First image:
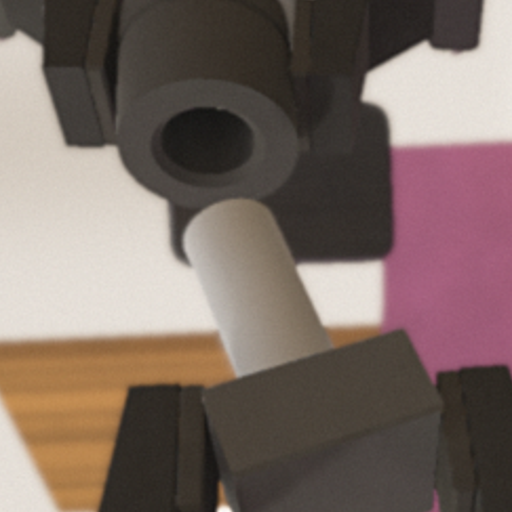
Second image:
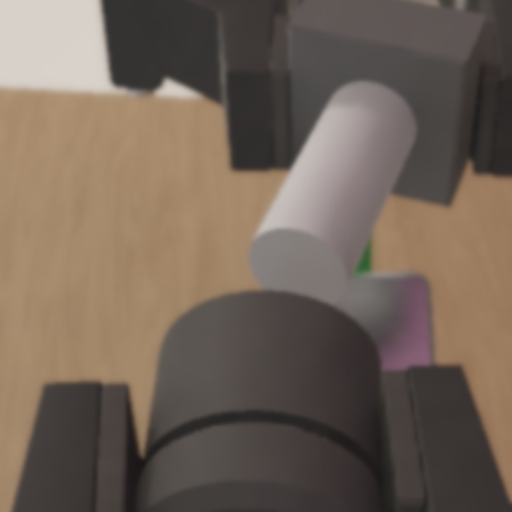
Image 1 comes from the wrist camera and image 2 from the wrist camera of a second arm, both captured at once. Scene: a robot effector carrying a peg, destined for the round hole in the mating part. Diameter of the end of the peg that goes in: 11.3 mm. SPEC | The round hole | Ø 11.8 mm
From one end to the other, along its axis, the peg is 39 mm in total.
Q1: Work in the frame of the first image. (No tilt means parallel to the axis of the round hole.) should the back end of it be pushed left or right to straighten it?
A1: left
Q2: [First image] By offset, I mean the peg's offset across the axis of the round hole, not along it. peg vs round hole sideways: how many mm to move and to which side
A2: 2 mm, left
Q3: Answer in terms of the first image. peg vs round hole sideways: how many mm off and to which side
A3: 2 mm, right
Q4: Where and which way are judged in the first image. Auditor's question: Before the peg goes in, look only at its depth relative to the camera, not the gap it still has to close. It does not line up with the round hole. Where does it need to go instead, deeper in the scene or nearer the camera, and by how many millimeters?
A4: Nearer the camera, 1 mm
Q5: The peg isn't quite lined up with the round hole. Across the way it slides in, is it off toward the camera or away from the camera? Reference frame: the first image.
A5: away
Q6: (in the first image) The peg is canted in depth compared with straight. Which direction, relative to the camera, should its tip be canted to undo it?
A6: Toward the camera
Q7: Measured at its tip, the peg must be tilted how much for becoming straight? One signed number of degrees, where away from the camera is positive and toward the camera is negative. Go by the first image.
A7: -3.5°
